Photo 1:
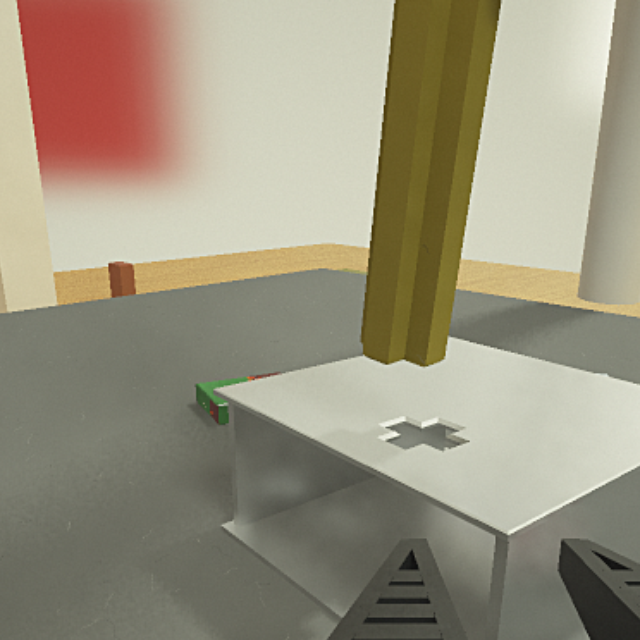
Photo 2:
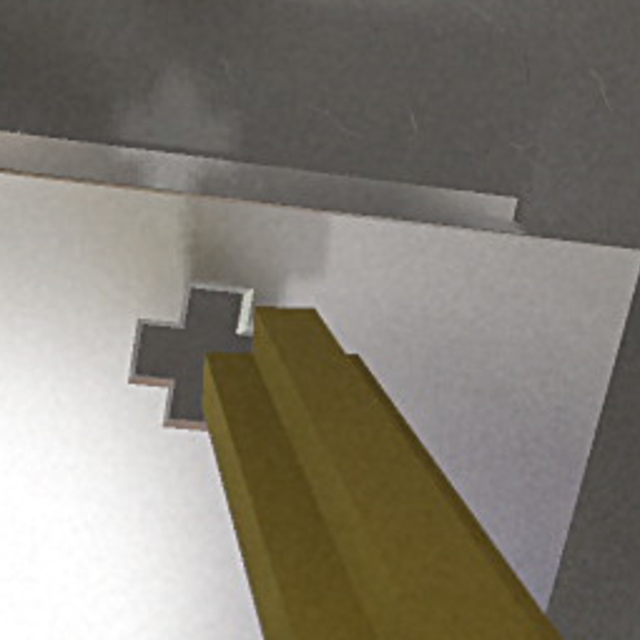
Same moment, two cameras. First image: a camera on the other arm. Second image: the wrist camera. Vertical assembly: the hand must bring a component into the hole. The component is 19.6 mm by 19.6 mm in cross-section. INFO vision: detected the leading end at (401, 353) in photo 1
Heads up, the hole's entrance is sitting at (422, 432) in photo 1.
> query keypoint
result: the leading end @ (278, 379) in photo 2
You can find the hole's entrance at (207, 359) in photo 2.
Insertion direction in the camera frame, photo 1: [-0.01, 0.94, 0.35]
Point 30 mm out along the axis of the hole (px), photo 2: (253, 429)
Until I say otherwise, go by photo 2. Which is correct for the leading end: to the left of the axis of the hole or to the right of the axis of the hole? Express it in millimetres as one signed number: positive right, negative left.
6
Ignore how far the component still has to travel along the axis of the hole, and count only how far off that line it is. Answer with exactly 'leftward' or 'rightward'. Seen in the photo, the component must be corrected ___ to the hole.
leftward
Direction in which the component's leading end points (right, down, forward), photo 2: [0.00, -0.31, 0.95]
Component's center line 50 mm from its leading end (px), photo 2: (353, 536)
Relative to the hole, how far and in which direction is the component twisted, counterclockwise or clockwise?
It's twisted 7.1° counterclockwise.
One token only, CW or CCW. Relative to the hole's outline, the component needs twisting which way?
CW
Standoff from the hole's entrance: 20 mm
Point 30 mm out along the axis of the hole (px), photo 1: (430, 312)
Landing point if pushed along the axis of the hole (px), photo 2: (245, 338)
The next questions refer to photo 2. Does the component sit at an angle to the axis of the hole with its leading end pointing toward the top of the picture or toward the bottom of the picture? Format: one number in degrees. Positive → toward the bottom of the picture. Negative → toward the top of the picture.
0.6
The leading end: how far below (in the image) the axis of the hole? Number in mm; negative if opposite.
-3
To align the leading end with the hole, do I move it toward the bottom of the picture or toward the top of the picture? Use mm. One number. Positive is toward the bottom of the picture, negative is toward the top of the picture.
3
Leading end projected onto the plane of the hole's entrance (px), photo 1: (397, 430)
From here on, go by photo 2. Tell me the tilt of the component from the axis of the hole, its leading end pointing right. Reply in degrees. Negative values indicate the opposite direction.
5.9
